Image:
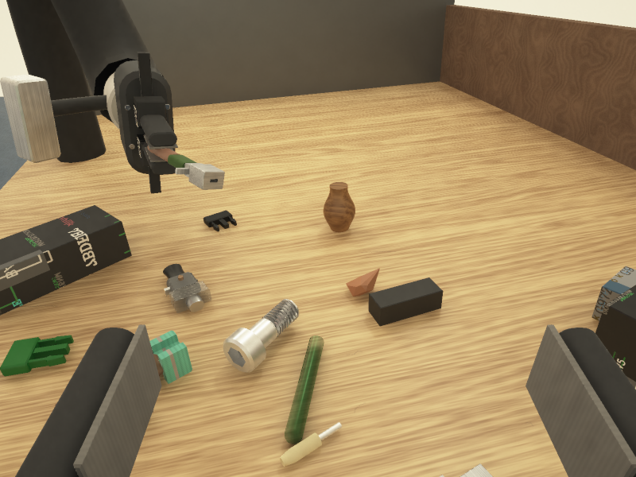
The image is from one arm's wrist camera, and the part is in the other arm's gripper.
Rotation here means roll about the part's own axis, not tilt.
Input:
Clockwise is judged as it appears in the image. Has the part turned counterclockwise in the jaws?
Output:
No

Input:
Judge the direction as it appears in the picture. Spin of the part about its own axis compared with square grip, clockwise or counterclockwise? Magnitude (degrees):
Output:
10° clockwise
